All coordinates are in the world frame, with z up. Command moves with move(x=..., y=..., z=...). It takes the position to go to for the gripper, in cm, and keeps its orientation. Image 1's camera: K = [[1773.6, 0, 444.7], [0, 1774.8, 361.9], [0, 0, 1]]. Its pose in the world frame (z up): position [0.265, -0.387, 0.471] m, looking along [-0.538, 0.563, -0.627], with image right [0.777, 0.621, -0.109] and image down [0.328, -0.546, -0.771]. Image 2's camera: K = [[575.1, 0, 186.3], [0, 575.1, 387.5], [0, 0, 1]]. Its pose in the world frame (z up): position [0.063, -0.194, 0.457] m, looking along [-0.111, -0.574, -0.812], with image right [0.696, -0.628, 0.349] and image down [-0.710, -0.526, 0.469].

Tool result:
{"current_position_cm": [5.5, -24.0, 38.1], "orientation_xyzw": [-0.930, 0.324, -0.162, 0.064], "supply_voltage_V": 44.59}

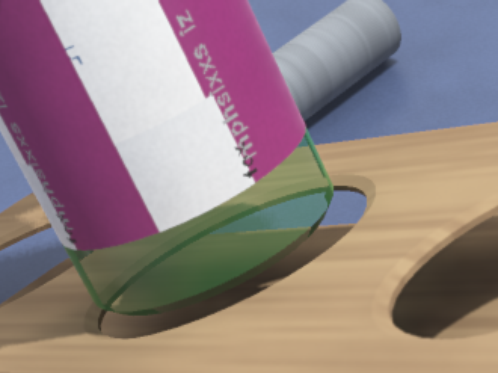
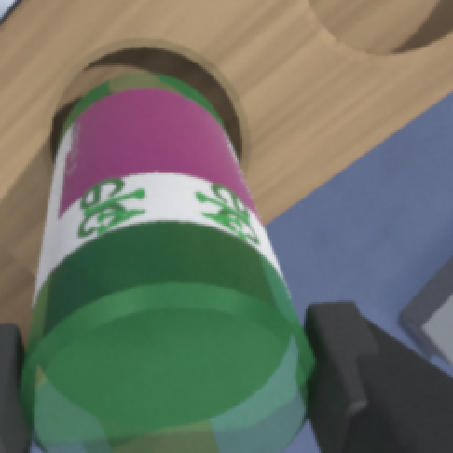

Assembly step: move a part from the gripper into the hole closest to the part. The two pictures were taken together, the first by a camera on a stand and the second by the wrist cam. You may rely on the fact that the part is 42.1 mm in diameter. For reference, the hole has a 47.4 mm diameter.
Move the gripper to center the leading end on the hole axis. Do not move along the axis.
move(x=5.6, y=-23.9, z=38.2)
